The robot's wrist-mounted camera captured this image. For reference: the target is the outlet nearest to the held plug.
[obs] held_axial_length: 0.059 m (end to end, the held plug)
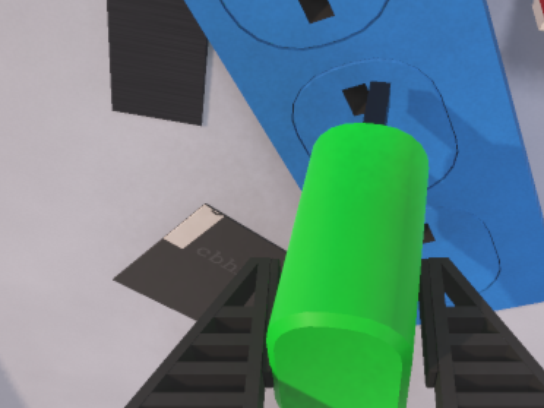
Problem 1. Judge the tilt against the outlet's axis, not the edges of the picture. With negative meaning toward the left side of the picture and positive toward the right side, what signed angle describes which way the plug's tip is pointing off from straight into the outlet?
+6°

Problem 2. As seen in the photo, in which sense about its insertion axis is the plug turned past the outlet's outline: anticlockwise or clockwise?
clockwise

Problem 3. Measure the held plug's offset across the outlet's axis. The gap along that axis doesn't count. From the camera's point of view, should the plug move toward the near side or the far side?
Toward the far side.

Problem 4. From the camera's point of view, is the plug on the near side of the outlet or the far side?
The near side.

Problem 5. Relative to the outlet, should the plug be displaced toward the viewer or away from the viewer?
Away from the viewer
